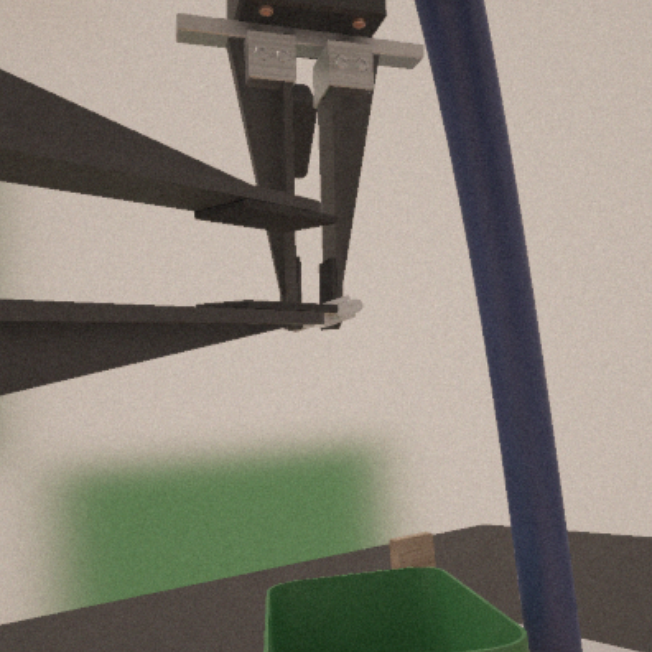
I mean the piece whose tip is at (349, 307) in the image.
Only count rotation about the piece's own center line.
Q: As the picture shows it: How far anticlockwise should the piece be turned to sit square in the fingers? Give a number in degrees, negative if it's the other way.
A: -17
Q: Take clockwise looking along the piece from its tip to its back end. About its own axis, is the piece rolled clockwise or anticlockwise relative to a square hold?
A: Anticlockwise
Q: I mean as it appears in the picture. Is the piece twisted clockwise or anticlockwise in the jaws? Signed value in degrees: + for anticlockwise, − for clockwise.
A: 17
